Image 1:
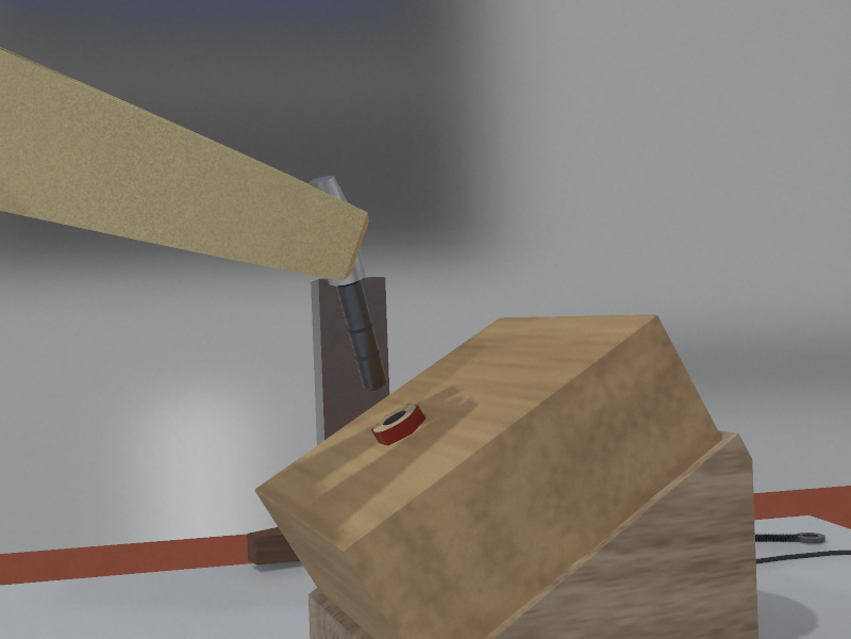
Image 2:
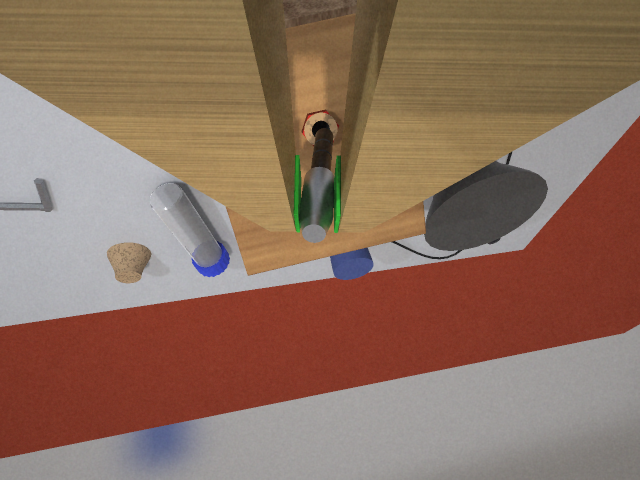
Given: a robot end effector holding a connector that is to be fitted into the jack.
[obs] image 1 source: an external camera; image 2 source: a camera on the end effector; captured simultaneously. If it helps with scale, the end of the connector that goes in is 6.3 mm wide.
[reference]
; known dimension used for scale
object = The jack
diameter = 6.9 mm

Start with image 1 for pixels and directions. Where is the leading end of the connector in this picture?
[375, 387]
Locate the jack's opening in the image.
[394, 418]
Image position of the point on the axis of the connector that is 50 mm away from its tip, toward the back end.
[327, 201]
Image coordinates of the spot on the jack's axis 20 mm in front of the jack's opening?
[355, 353]
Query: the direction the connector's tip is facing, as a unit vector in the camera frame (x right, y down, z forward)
[0.22, 0.92, 0.33]
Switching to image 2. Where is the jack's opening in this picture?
[320, 129]
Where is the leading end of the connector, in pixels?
[324, 135]
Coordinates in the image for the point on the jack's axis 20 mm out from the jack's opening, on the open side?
[329, 141]
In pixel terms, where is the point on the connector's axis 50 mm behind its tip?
[315, 220]
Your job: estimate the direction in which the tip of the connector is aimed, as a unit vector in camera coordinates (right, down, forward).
[0.06, -0.65, 0.76]
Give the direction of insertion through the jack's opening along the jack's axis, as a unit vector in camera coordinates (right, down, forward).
[-0.13, -0.43, 0.89]
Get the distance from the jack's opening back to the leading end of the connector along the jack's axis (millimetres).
9.7 mm
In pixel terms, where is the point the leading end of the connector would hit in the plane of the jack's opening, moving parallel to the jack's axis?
[320, 129]
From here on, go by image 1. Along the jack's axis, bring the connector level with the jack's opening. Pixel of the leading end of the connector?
[394, 418]
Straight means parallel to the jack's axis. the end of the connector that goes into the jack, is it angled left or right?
left
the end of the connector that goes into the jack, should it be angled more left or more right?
right
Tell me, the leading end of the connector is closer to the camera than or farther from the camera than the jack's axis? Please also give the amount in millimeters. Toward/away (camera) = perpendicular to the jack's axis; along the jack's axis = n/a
0.0 mm
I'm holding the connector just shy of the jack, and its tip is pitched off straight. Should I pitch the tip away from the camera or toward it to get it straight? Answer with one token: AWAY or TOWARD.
TOWARD
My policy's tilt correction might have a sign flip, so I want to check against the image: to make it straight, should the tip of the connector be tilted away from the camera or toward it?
The tip should be tilted toward the camera.
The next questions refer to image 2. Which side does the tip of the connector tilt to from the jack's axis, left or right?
right
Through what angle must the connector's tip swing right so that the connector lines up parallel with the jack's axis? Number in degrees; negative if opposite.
-11
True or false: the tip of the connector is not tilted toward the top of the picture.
False
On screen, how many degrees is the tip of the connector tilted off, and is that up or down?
14°, up
